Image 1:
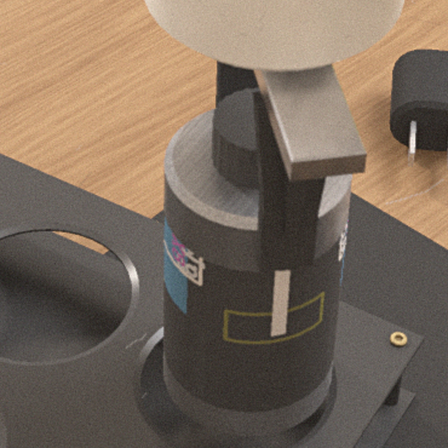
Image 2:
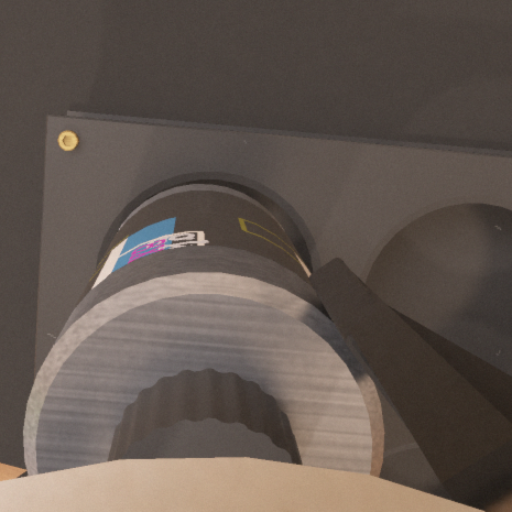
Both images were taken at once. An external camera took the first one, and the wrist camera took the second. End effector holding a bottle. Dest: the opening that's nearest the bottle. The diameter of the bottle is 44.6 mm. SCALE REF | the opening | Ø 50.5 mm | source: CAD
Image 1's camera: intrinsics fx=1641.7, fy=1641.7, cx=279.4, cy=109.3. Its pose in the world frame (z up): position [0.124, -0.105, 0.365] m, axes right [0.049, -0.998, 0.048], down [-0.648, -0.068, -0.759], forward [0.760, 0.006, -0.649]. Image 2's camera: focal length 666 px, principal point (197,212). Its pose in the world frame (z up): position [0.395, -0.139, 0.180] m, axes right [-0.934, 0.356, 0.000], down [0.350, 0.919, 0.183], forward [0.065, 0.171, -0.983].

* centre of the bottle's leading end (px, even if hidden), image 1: (247,373)
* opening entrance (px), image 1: (235,380)
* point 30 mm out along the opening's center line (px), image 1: (238,303)
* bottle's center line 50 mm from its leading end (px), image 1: (254,240)
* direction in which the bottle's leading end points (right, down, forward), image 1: [-0.05, 0.76, 0.65]
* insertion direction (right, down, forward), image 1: [-0.05, 0.76, 0.65]
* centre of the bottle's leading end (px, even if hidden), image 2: (201,276)
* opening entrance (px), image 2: (208,284)
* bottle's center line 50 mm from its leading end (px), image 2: (202,362)
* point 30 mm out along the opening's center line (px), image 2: (211,329)
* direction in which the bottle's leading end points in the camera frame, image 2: [0.00, -0.18, 0.98]
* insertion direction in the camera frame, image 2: [0.00, -0.18, 0.98]
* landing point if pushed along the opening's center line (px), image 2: (200,274)
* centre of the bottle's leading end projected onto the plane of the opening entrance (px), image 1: (247,379)
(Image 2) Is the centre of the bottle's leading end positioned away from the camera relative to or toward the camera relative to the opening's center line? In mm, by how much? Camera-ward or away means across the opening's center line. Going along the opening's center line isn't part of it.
toward, 2.7 mm
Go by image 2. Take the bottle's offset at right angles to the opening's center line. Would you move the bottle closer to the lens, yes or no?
No
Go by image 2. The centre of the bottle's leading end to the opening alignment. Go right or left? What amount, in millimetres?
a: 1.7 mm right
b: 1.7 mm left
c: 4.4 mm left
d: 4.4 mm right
a
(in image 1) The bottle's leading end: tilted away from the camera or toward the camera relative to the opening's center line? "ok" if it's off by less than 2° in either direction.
ok
